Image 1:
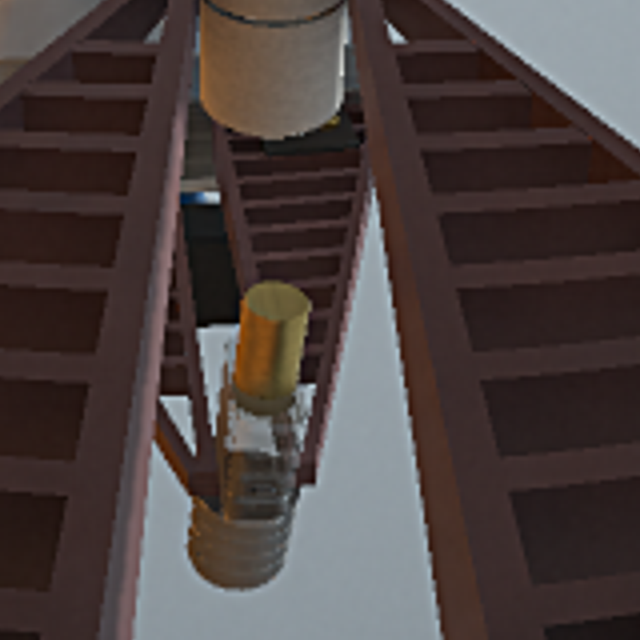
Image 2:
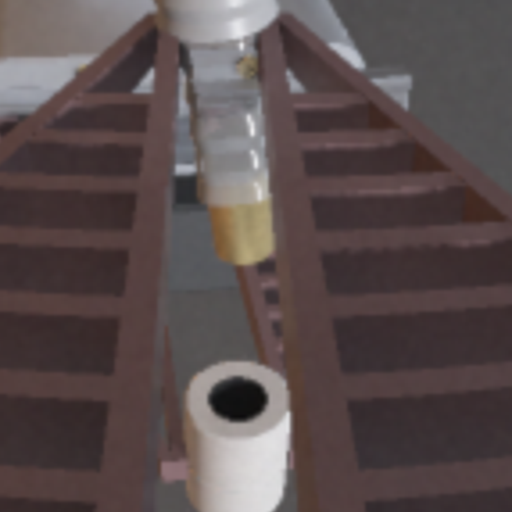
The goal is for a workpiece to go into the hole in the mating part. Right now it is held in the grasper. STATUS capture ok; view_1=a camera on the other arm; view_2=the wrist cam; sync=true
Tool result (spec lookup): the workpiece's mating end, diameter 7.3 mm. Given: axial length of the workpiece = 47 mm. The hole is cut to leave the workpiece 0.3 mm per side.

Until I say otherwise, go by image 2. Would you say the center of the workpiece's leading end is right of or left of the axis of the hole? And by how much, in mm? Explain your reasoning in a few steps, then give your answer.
Tip at (245, 246), hole at (238, 399)
Gap along the axis ≈ 25.3 mm
Pushed straight in, it lands at (240, 371)
Its miss has a component of 1.6 px right
Scale that way ≈ 7.59 px/mm
Offset = 1.6 / 7.59 = 0.2 mm
Answer: 0.2 mm right

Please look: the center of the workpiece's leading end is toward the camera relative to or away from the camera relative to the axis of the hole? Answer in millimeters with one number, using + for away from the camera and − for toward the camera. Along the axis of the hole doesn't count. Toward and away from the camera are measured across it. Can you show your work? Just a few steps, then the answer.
Image 2: tip at (245, 246), hole at (238, 399)
Image 1: tip at (276, 301), hole at (271, 96)
Let g be the gap along the axis, d the offset away from image 2's camera, and s the offset to the right in image 2
s ≈ 0.2 mm
In image 2 it looks 18.6 mm out along the axis: 0.58 g + 0.81 d = 18.6
In image 1 it looks 23.1 mm out along the axis: 0.8 g + 0.58 d - 0.12 s = 23.1
Solving: g = 25.5 mm, d = 4.7 mm
Answer: 4.7

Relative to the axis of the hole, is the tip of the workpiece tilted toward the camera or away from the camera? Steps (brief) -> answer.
If it were straight, the workpiece would be seen about 44° from end-on
It's seen about 52° from end-on
Its rear end leans 52 - 44 = 8° away from the camera, so its tip points toward the camera
Answer: toward

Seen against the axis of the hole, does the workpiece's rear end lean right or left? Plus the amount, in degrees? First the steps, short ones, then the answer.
Tip at (245, 246)
30 mm back along its center line: (217, 25)
If it were straight, that would be at (251, 41)
The difference has a component of 34.3 px left
At about 9.65 px/mm, that's 34.3 / 9.65 = 3.6 mm
Its rear end leans asin(3.6 / 30) = 7° that way, so its tip points right
Answer: 7° left
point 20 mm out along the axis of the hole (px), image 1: (267, 238)
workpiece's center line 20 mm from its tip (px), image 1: (257, 424)
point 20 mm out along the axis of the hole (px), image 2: (241, 304)
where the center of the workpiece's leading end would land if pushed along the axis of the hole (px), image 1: (282, 125)
